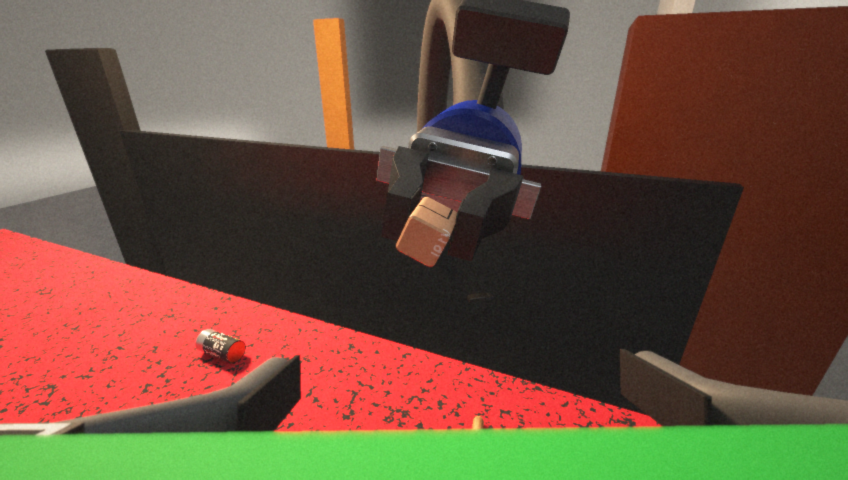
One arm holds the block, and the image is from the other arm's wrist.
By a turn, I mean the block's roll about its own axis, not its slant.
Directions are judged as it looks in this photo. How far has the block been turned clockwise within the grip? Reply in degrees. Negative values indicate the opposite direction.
+14.2

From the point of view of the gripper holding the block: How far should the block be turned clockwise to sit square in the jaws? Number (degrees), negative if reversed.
+14.2

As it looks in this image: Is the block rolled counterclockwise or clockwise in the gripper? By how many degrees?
14.2° clockwise
